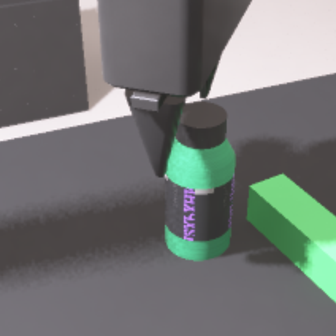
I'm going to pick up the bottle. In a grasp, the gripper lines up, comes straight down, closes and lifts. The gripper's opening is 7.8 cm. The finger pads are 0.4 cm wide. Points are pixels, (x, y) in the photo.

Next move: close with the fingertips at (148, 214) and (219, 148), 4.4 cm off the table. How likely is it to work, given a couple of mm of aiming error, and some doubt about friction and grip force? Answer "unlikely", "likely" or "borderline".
borderline
